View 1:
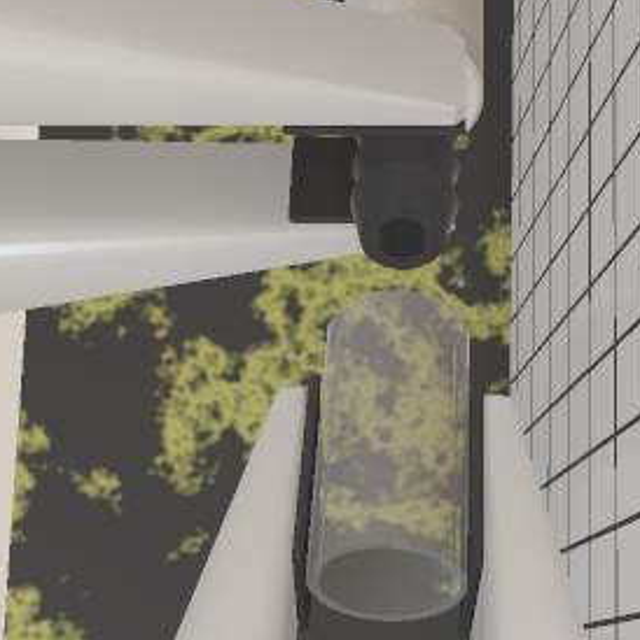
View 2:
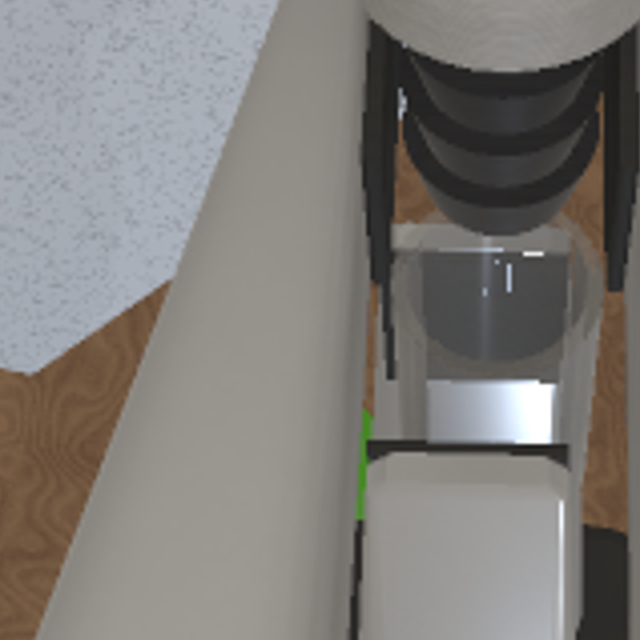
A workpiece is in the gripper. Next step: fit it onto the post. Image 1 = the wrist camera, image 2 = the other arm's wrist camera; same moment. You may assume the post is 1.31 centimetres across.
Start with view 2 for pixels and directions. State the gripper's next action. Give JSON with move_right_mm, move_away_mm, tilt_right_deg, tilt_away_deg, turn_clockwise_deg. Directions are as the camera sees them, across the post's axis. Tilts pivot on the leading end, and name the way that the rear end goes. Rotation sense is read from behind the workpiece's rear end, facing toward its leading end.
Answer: {"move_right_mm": 0.0, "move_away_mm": 0.0, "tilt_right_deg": 0, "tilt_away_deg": 0, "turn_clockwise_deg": 0}

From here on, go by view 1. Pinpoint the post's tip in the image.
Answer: [402, 239]

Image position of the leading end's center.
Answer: [397, 336]

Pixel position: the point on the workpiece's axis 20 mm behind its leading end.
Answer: [390, 483]

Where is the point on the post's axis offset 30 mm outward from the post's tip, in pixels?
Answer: [392, 443]

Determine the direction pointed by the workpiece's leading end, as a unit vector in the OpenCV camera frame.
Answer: [0.06, -0.84, 0.53]

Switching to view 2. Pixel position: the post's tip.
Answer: [500, 172]

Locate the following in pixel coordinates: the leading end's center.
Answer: [497, 281]

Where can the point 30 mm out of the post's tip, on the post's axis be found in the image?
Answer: [495, 371]

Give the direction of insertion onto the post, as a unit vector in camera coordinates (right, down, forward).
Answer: [0.01, -0.58, -0.81]

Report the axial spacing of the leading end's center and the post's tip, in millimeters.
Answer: 15.2

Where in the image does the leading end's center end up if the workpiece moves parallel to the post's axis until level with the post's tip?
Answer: [500, 172]

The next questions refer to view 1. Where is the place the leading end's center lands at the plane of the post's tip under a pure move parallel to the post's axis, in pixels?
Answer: [402, 239]
